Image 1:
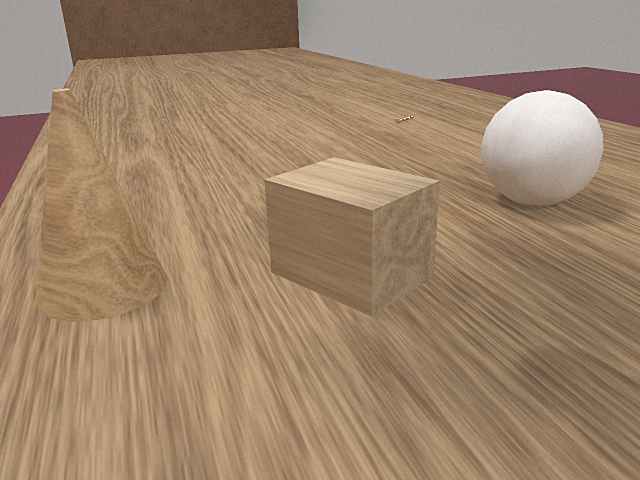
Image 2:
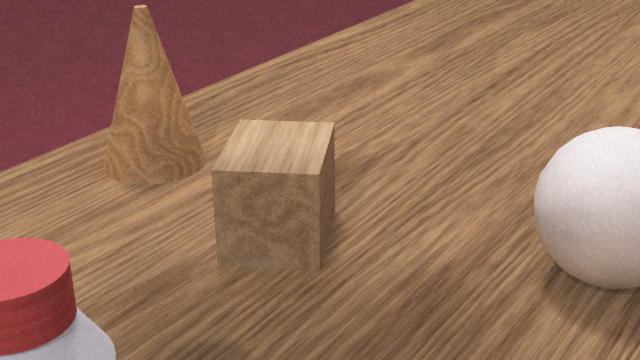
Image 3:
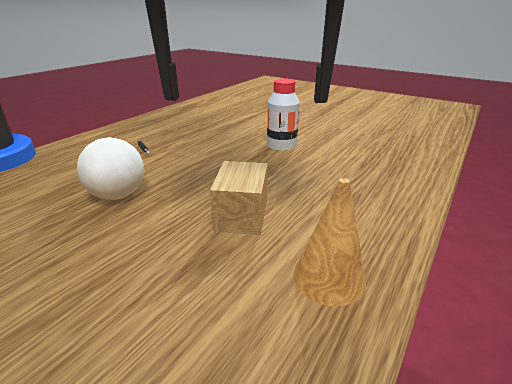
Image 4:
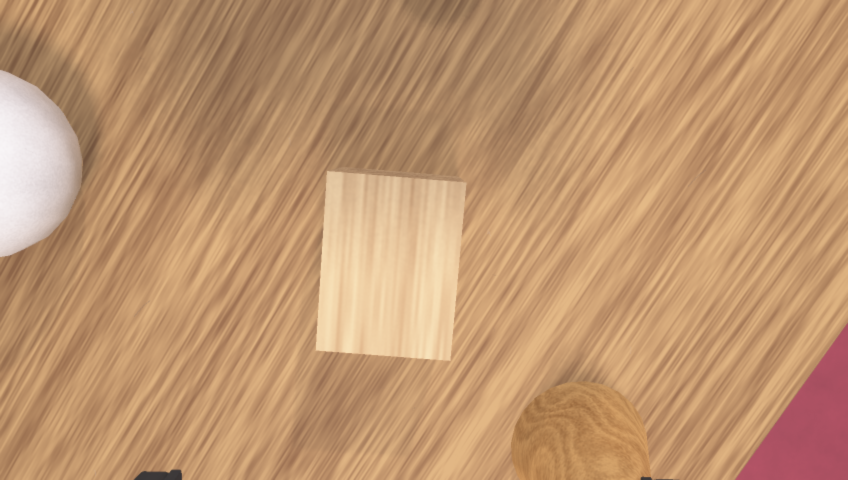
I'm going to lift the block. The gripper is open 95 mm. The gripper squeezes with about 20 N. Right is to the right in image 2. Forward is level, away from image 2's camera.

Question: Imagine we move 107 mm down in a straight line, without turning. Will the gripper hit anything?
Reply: No
